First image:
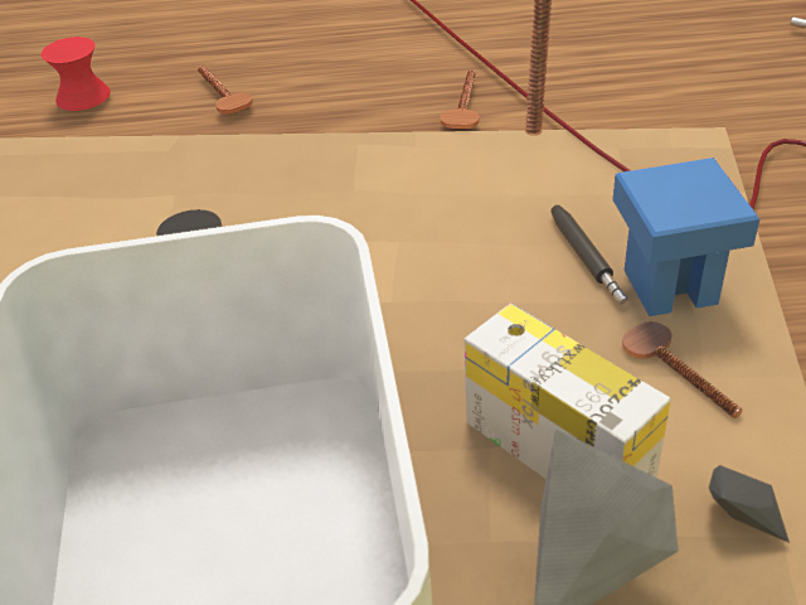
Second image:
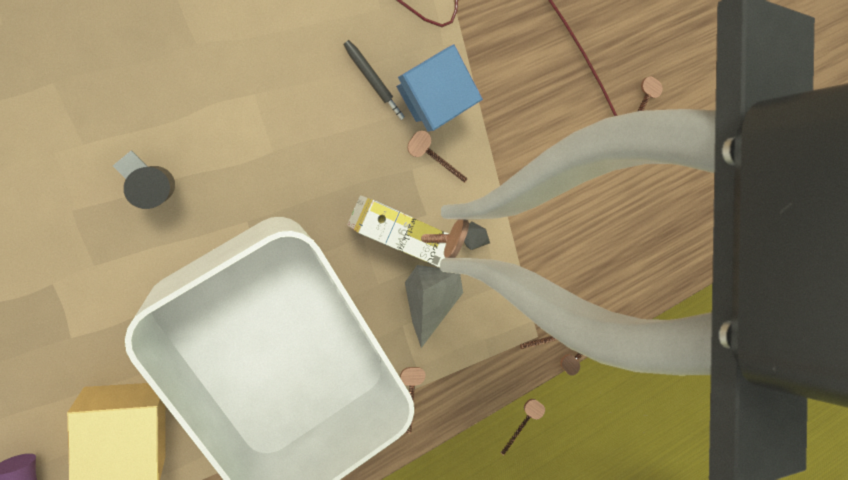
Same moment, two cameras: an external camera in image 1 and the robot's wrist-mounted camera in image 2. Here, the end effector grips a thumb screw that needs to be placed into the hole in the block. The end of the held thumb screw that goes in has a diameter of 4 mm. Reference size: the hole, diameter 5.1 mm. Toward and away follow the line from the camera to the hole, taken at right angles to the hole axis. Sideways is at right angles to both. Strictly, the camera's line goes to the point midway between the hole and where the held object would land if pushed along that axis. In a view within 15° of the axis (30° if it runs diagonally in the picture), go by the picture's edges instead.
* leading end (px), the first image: [533, 132]
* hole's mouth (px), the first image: [516, 329]
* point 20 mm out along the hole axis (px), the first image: [517, 276]
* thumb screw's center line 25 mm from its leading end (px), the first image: [541, 26]
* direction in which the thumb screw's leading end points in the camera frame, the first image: [0.01, 0.82, 0.58]
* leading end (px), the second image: [424, 238]
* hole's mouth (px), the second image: [381, 219]
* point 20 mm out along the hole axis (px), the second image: [390, 223]
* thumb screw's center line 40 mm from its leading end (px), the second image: [457, 238]
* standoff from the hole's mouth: 66.6 mm
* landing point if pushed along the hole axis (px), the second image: [388, 221]
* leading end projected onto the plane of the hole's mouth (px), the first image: [526, 336]
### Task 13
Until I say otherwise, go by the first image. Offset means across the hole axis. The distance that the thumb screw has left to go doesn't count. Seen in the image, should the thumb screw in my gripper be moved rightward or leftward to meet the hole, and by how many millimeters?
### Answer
Leftward, 3.0 mm
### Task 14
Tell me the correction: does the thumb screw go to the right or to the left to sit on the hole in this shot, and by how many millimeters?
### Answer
To the left, 3.0 millimeters
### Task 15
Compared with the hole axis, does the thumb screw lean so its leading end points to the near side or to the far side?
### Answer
near side
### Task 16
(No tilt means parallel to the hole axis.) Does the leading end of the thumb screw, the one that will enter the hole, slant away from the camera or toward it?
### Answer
toward
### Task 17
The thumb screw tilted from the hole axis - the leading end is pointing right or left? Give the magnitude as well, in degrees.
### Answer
left, 2°
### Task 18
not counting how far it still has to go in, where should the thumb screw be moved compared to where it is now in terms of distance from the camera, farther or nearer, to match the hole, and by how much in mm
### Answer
farther, 2.4 mm
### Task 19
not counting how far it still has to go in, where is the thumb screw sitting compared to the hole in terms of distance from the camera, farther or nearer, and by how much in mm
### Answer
nearer, 2.4 mm
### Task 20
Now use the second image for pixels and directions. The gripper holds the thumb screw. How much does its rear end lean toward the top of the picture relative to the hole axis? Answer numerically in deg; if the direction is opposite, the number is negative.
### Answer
7
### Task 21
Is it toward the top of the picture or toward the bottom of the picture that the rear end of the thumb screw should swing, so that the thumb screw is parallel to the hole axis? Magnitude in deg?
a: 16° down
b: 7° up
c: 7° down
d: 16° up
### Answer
c
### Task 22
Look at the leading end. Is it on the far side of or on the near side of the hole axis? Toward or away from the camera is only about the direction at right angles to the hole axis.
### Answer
far side
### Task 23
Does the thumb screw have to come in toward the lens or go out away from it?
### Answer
in
